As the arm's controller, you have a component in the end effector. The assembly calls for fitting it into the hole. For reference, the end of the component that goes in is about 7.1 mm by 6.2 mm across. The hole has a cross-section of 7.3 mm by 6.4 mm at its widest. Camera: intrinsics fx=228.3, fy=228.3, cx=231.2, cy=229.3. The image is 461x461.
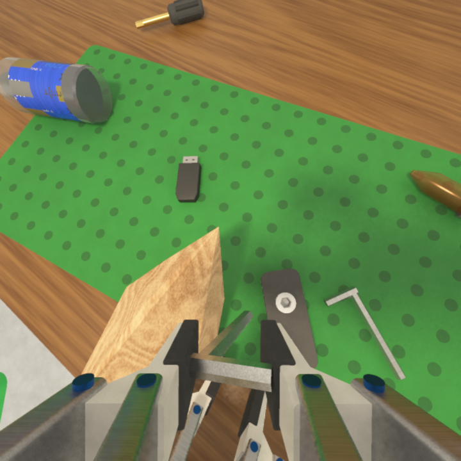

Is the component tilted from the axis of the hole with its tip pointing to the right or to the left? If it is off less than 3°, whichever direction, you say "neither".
Right
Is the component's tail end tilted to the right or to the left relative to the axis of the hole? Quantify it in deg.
Left, 11°
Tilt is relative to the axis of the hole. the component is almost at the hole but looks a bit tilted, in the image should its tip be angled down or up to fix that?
its tip should be angled down.
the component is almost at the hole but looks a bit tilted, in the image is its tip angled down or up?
its tip is angled up.
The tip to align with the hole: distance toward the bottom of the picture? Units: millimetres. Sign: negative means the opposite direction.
-6
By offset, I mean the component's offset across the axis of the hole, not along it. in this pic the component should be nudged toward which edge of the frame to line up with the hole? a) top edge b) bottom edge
a
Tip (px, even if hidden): (247, 315)
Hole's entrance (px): (285, 302)
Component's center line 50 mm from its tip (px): (218, 346)
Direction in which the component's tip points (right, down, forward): [0.30, 0.11, 0.95]
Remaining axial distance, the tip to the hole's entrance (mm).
Unclear from nearly end-on: about 25 to 45 mm. A look from the side would help.
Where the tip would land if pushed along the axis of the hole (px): (249, 310)
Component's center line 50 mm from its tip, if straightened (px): (243, 326)
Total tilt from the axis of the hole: 15°
